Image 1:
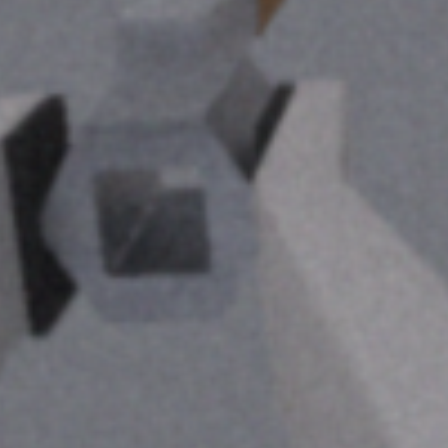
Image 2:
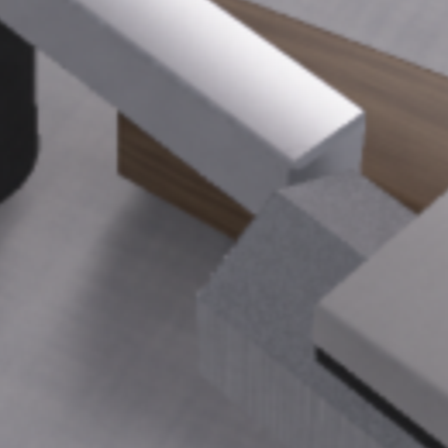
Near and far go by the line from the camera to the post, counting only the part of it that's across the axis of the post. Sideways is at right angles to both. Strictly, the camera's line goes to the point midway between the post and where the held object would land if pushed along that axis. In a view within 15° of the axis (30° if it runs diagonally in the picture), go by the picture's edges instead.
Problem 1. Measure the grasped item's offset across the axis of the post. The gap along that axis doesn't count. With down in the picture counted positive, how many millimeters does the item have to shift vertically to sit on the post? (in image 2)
-8.9 mm

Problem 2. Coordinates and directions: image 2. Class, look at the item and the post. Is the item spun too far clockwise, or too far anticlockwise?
anticlockwise

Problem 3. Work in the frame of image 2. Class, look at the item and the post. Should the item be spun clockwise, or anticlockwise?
clockwise

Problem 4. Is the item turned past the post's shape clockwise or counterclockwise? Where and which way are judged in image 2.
counterclockwise
